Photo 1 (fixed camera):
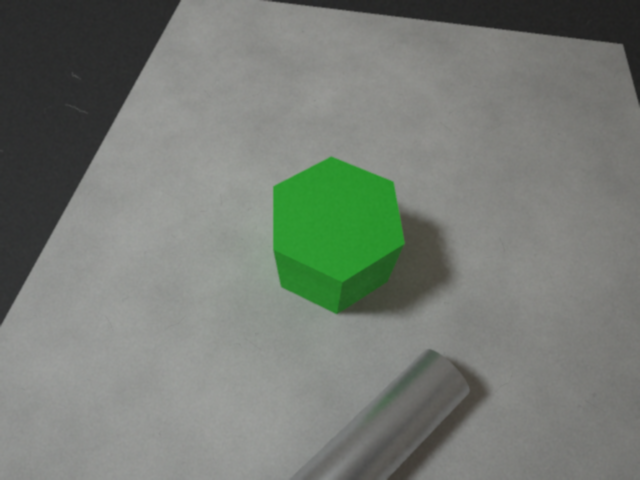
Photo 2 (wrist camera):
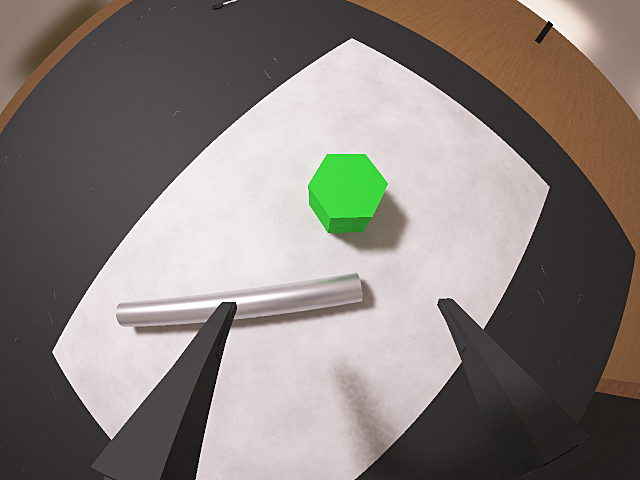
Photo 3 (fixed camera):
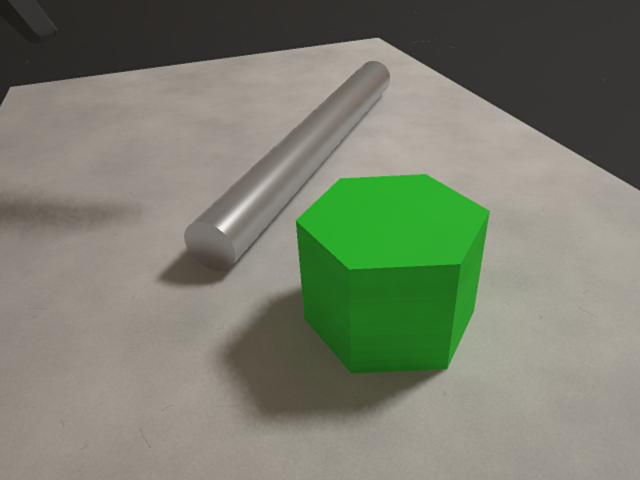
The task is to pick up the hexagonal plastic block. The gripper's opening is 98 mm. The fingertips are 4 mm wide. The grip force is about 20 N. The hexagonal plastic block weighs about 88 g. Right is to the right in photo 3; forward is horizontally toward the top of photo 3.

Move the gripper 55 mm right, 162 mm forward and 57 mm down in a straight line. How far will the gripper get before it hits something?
All the way
